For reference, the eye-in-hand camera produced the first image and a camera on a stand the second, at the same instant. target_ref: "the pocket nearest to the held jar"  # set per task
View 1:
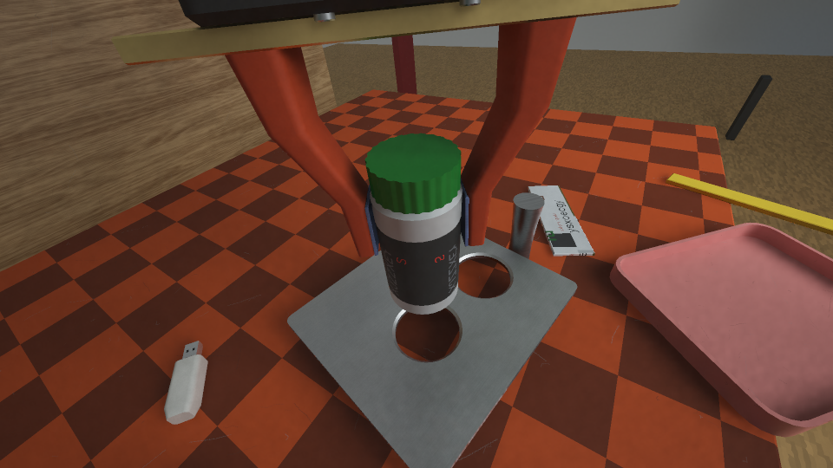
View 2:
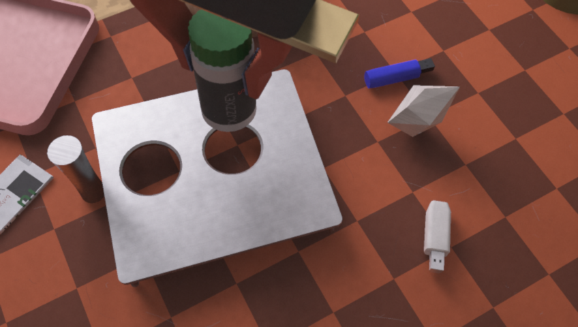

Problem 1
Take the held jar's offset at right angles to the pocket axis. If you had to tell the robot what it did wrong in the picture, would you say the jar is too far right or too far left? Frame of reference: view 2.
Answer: I'd say it's too far right.
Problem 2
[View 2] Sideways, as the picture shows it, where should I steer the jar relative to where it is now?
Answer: Further left
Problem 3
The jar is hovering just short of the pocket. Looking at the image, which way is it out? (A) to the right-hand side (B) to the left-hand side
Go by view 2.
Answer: A
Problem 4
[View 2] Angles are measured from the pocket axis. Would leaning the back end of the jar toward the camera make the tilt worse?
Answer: No
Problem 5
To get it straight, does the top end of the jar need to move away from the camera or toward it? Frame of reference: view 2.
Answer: Toward
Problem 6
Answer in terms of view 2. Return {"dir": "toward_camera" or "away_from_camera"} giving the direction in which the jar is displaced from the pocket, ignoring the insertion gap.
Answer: {"dir": "away_from_camera"}
